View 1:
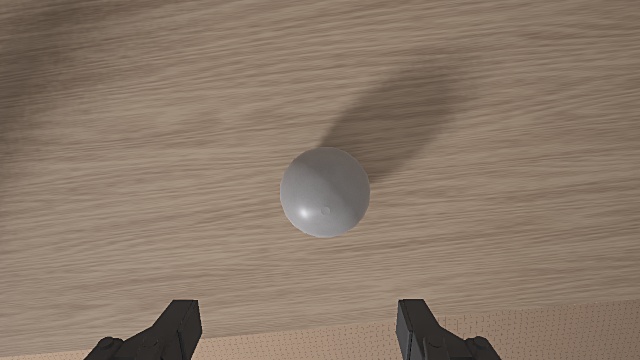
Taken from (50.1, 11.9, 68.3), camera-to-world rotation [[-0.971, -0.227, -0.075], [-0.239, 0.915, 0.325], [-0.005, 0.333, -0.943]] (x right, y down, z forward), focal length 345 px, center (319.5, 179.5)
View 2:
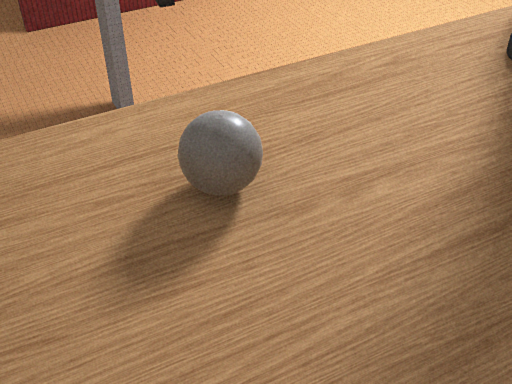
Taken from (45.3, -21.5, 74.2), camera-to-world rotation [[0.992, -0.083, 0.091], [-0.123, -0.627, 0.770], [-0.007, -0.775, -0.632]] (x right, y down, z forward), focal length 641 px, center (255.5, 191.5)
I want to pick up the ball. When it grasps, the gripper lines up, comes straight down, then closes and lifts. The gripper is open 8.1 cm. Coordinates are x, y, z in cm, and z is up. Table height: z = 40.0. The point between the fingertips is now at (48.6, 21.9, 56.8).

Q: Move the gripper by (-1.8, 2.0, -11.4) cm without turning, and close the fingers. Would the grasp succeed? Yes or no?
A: No

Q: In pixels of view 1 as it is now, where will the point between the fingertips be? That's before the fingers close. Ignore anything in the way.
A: (325, 234)
